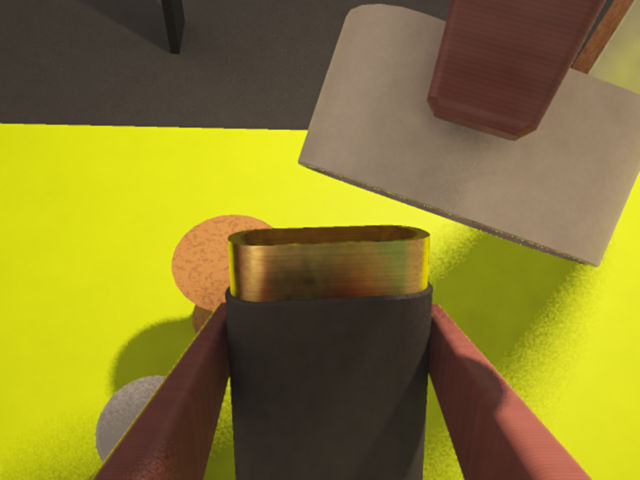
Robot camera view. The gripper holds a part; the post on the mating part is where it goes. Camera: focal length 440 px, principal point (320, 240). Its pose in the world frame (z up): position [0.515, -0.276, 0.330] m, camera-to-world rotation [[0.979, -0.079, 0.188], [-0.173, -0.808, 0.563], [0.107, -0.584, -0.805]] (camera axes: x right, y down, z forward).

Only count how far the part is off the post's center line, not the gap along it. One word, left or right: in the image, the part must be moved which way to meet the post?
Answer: left

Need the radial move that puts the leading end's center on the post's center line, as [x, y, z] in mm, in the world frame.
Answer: [-12.6, 24.5, -21.3]

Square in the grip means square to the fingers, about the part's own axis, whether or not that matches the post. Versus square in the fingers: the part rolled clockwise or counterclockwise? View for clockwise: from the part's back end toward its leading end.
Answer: Counterclockwise

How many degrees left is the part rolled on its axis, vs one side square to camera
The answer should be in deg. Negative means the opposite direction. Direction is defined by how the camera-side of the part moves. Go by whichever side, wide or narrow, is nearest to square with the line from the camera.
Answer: -16

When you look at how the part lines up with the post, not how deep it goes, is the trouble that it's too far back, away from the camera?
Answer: No

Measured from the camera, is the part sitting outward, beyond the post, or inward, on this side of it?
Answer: Inward

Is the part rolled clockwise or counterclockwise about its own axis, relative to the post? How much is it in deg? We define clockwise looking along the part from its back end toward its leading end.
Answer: Clockwise, 9 degrees

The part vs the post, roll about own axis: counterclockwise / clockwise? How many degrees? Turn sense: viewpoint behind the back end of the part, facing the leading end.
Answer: Clockwise, 9 degrees

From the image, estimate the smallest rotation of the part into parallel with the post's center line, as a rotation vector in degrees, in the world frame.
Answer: [2, -15, 14]

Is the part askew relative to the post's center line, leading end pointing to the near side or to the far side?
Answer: Near side

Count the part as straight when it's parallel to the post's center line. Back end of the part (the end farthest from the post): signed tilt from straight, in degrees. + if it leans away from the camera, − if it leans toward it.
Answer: 9°

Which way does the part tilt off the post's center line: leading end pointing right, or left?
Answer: Left
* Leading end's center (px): (441, 214)
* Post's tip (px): (330, 234)
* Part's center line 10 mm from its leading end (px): (462, 160)
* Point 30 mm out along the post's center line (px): (329, 106)
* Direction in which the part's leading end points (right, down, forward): [-0.33, 0.94, 0.11]
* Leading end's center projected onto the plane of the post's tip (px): (438, 267)
